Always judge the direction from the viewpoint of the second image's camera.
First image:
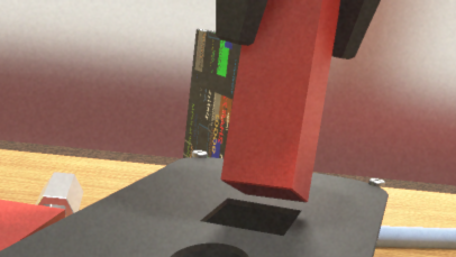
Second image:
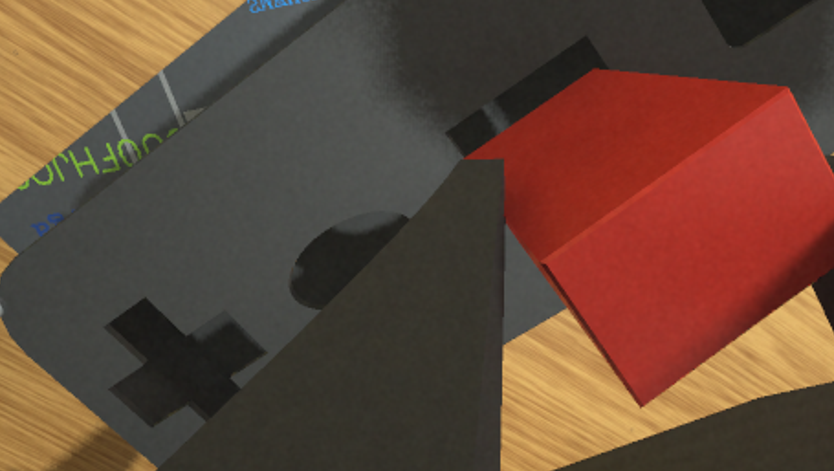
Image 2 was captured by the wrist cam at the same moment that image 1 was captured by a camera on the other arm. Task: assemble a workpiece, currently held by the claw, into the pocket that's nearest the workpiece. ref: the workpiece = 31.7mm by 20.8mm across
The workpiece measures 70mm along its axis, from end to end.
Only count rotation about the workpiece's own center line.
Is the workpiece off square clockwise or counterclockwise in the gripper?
Counterclockwise
